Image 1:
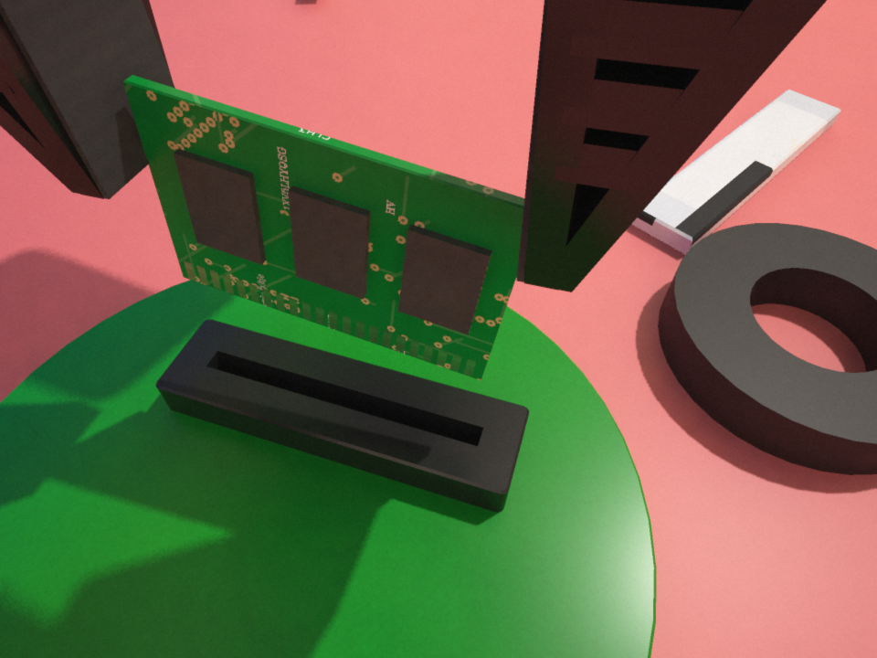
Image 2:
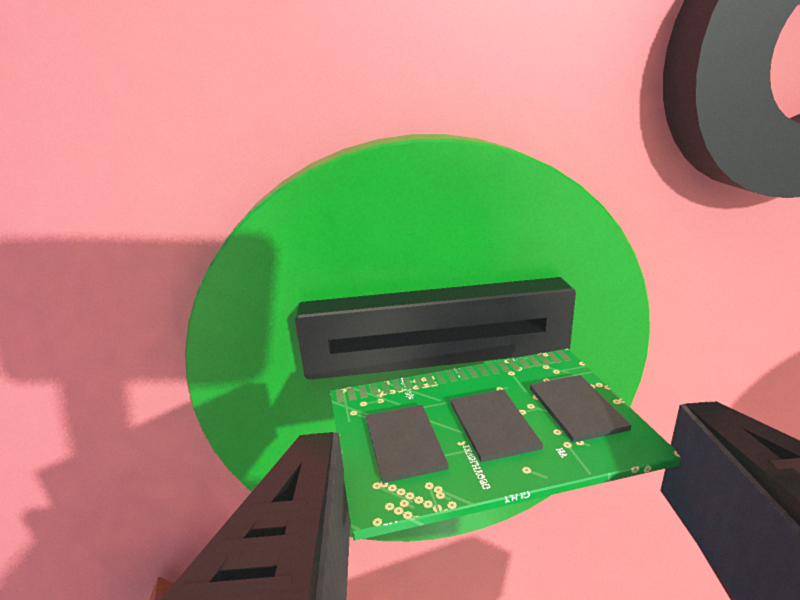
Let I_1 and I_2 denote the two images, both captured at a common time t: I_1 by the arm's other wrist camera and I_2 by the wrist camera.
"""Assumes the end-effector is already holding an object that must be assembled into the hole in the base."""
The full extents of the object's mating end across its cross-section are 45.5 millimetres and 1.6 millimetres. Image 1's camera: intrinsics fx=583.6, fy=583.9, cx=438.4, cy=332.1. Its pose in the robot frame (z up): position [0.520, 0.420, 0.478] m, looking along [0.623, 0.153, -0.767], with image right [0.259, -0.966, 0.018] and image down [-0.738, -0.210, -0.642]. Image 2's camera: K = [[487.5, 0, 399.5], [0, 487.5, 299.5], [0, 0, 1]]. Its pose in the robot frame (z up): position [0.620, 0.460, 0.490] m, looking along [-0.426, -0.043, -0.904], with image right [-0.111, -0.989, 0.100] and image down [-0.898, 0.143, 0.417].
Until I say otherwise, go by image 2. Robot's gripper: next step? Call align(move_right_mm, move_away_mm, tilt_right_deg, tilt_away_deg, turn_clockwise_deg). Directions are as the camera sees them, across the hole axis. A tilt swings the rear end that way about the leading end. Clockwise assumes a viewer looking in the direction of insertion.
align(-0.3, 1.3, -7, -2, 0)
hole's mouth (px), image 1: (340, 395)
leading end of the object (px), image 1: (330, 324)
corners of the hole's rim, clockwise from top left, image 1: (217, 350), (483, 427), (477, 446), (206, 366)
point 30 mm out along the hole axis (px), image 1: (312, 259)
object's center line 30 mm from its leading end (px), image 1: (326, 142)
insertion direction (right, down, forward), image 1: [-0.02, 0.64, 0.77]
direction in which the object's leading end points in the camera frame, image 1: [-0.13, 0.61, 0.78]
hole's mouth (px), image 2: (439, 335)
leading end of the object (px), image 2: (453, 371)
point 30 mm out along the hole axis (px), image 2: (471, 426)
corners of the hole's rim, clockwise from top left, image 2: (328, 339), (546, 317), (545, 331), (330, 354)
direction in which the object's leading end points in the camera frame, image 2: [-0.22, -0.40, 0.89]
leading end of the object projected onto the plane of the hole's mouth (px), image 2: (438, 330)
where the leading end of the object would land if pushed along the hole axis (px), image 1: (343, 389)
